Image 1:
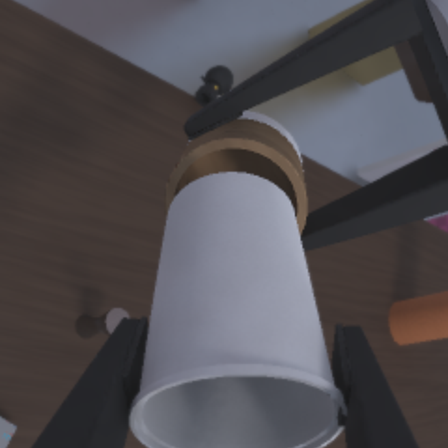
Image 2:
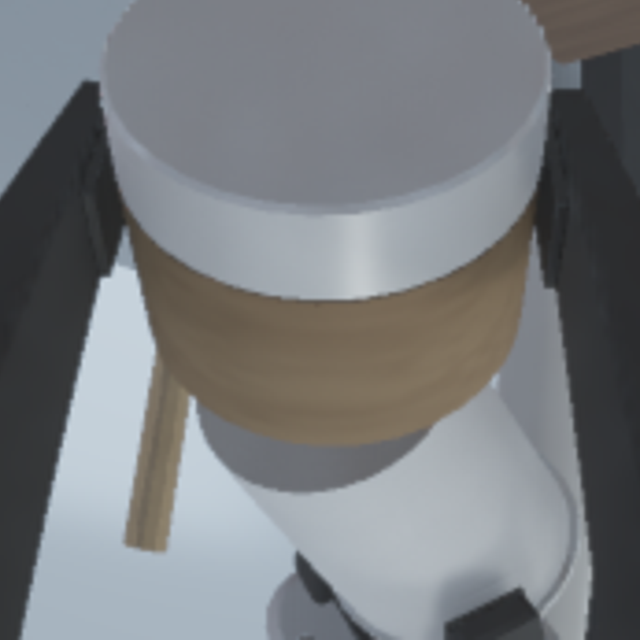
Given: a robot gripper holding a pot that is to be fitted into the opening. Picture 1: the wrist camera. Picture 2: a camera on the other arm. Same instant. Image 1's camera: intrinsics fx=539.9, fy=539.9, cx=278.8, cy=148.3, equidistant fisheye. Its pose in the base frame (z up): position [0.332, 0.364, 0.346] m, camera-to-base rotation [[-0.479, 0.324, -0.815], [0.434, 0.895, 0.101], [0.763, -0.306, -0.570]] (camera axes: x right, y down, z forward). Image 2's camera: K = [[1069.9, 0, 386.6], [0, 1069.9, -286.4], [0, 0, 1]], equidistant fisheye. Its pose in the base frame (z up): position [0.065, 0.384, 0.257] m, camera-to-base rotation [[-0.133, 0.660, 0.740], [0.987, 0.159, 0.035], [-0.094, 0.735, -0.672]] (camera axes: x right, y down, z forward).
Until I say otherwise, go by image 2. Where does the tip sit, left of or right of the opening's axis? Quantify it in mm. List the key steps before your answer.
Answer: Tip at [322, 374], opening at [333, 294]
Gap along the axis ≈ 16.9 mm
Pushed straight in, it lands at [318, 300]
Its miss has a component of 15.8 px left
Scale that way ≈ 7.98 px/mm
Offset = 15.8 / 7.98 = 2.0 mm
Answer: left, 2.0 mm

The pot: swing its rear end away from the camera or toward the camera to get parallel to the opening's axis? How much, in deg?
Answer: toward, 2 degrees

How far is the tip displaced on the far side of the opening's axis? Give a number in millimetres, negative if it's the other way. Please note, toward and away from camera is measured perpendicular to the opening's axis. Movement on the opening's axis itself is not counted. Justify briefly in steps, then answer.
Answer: Image 2: tip at [322, 374], opening at [333, 294]
Image 1: tip at [231, 223], opening at [235, 208]
Let g be the gap along the axis, d the offset away from image 2's camera, and s the offset to the right in image 2
s ≈ -2.0 mm
In image 2 it looks 11.4 mm out along the axis: 0.63 g - 0.78 d - 0.01 s = 11.4
In image 1 it looks 4.6 mm out along the axis: 0.39 g + 0.48 d + 0.78 s = 4.6
Solving: g = 16.9 mm, d = -0.9 mm
Answer: -0.9

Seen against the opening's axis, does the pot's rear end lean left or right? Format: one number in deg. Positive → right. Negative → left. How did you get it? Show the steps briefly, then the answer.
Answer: Tip at [322, 374]
50 mm back along its center line: [427, 510]
If it were straight, that would be at [333, 529]
The difference has a component of 94.7 px right
At about 5.99 px/mm, that's 94.7 / 5.99 = 15.8 mm
Its rear end leans asin(15.8 / 50) = 18° that way, so its tip points left
Answer: 18

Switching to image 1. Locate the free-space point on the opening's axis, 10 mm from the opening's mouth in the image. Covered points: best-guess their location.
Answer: [232, 220]

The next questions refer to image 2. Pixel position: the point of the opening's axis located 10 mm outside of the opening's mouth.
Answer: [335, 339]

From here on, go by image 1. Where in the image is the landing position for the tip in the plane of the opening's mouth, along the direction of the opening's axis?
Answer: [235, 201]
